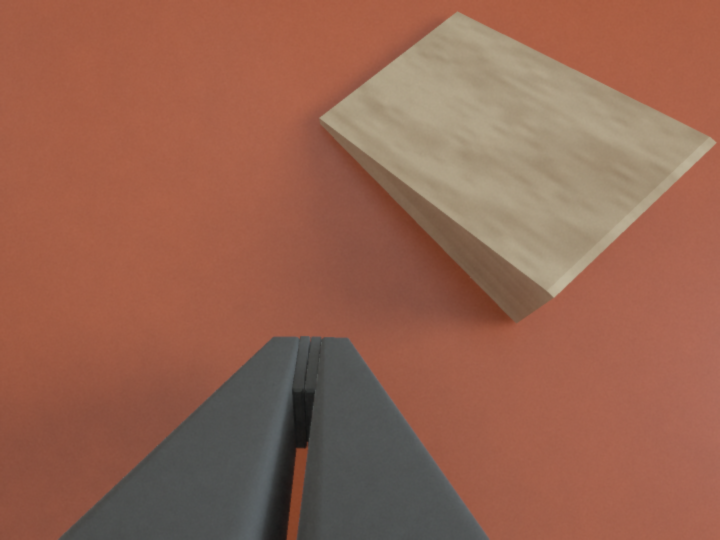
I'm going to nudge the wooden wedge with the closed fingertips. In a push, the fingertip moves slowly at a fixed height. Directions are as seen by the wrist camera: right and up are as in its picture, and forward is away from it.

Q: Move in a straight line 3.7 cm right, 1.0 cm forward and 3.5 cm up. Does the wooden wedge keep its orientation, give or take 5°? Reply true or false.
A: true

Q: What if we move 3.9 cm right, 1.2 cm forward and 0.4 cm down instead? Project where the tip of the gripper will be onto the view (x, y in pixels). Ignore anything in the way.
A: [477, 372]

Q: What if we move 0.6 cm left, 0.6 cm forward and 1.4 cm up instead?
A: [289, 299]

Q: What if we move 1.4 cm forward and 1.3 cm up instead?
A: [317, 302]

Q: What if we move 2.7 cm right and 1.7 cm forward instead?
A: [425, 353]

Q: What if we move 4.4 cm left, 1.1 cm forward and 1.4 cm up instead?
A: [132, 298]
